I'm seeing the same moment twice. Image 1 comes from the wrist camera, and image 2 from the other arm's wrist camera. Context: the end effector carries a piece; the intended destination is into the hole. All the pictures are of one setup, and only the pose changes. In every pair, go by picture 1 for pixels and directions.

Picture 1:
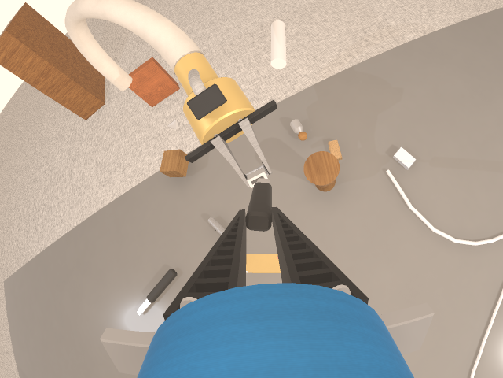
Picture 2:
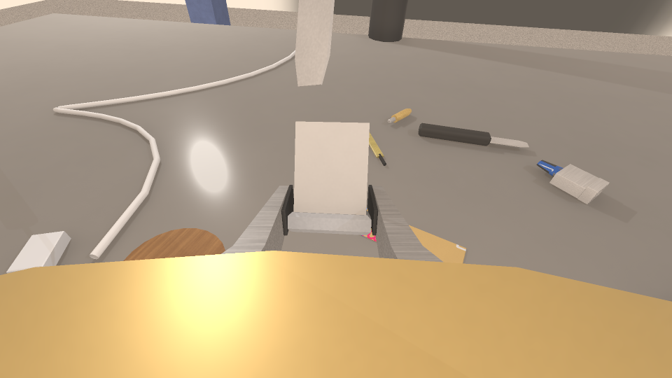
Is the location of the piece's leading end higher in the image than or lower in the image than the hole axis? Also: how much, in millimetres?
Higher, 4.2 mm
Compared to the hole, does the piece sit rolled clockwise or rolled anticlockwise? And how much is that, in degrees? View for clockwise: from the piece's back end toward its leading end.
Clockwise, 31°
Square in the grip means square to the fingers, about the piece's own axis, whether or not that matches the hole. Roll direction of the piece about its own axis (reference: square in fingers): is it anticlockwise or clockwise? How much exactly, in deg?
Clockwise, 8°
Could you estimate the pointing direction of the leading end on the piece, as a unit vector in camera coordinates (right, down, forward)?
[0.08, -0.26, 0.96]
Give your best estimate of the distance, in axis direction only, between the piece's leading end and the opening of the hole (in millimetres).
11.1 mm

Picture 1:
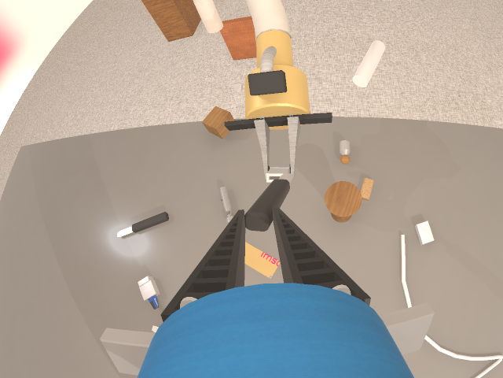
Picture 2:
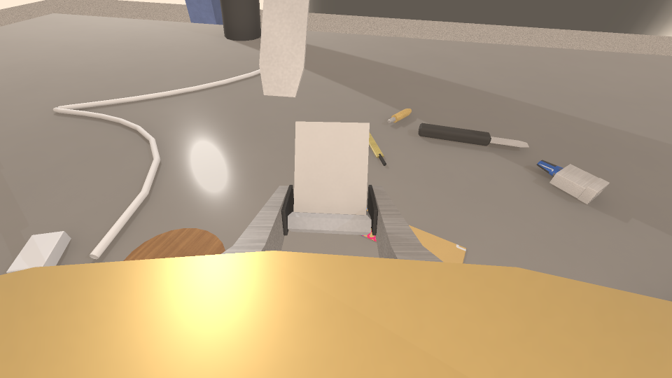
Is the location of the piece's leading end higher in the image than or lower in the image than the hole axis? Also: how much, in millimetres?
Higher, 7.0 mm
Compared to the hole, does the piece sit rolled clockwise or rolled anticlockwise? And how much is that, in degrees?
Anticlockwise, 1°
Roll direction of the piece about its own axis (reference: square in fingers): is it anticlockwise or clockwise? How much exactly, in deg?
Clockwise, 2°
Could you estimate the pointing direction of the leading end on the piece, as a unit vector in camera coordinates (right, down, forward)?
[0.31, -0.30, 0.90]
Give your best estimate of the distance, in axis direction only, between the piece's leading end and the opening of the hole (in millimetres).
6.4 mm

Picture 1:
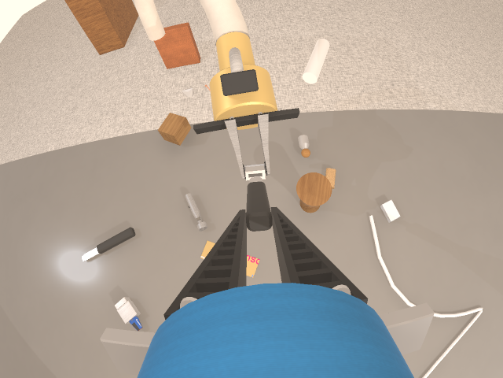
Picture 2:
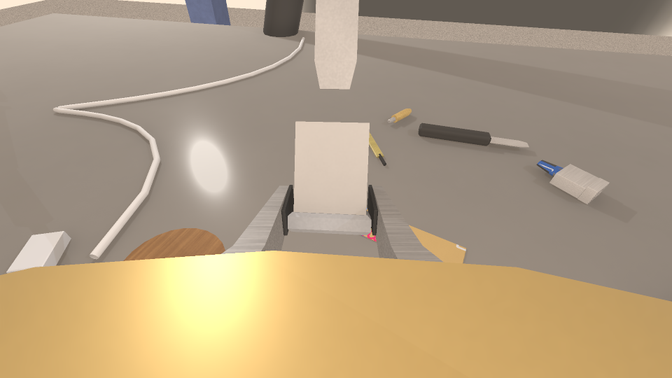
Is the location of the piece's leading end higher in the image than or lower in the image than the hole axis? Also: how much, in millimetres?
0.0 mm
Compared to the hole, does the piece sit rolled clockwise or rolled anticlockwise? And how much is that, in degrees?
0°
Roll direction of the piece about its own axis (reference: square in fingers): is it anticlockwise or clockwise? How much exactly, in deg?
0°
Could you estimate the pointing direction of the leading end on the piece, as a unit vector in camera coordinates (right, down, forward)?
[0.01, -0.27, 0.96]
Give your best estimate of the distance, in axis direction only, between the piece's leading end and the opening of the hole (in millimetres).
10.3 mm

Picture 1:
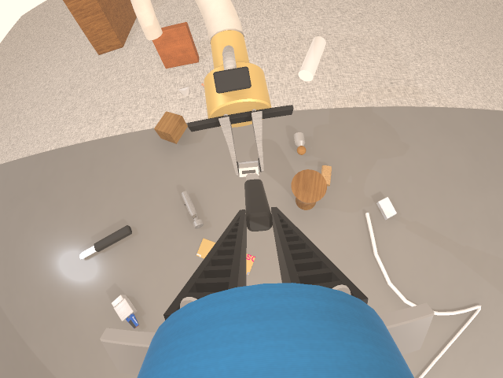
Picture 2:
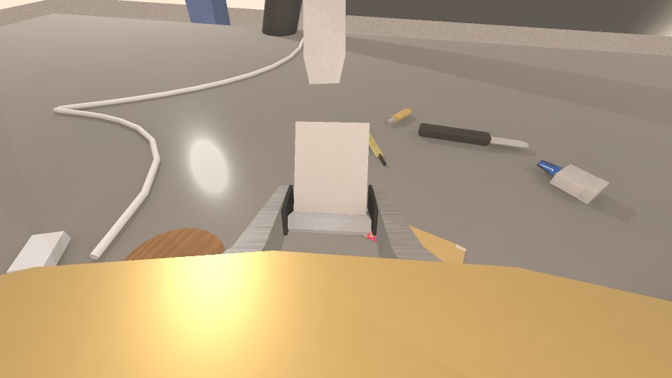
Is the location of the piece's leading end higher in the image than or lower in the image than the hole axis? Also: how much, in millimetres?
Higher, 0.4 mm
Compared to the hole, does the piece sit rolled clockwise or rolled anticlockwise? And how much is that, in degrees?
0°
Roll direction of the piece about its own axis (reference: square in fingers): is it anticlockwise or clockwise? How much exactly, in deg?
0°
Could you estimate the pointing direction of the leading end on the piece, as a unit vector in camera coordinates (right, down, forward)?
[-0.03, -0.30, 0.95]
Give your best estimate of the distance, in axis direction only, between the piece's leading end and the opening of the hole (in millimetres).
11.8 mm

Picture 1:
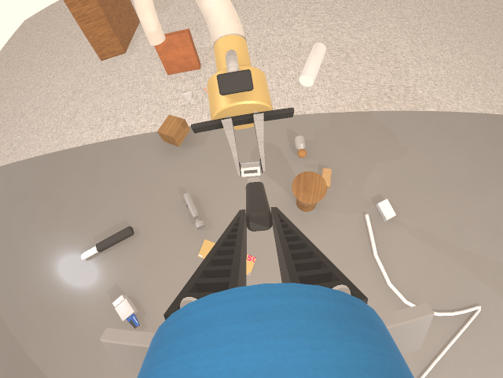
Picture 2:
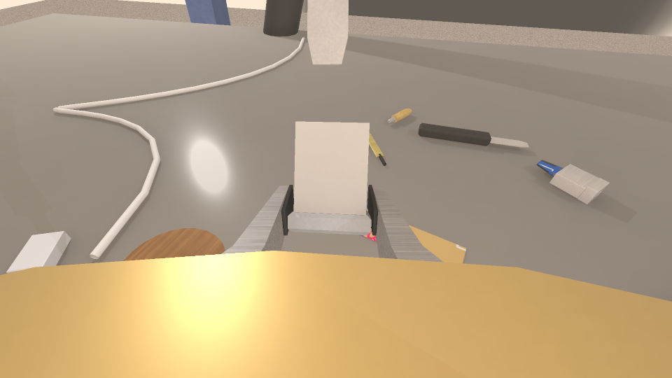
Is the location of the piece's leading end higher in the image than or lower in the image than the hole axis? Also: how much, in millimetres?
Lower, 2.9 mm
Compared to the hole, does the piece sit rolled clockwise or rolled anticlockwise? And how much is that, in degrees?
0°
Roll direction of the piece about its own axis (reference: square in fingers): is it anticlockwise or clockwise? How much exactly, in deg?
0°
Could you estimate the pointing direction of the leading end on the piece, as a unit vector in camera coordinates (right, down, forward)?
[-0.01, -0.27, 0.96]
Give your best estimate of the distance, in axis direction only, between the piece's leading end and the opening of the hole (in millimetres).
18.5 mm
